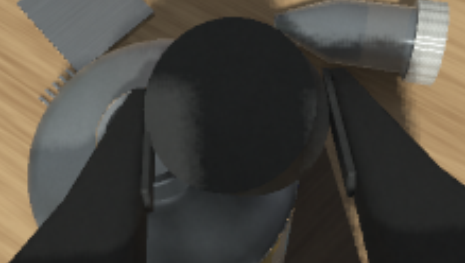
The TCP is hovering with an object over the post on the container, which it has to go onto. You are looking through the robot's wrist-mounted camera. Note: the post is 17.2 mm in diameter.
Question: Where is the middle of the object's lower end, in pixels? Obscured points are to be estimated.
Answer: (249, 115)
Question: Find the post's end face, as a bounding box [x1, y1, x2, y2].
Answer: [95, 86, 199, 186]
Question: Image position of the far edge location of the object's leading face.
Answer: (225, 44)
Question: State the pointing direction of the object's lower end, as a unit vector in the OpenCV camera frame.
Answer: [0.39, 0.16, 0.91]
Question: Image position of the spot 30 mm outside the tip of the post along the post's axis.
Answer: (108, 54)
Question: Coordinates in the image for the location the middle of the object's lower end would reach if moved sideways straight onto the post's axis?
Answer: (138, 117)
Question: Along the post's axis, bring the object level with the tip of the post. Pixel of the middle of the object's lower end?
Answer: (250, 133)
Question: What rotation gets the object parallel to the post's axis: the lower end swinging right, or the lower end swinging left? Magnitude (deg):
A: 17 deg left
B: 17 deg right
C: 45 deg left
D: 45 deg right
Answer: A
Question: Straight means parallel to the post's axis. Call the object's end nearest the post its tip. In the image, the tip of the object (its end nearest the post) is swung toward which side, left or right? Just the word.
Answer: right
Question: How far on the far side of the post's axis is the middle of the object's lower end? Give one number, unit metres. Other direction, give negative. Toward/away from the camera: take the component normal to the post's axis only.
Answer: -0.0041
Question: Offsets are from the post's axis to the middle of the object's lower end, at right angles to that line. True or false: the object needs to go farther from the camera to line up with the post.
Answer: True
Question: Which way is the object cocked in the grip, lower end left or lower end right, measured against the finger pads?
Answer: right
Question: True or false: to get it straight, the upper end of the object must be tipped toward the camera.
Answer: False
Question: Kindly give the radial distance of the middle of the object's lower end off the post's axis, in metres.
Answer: 0.0165 m
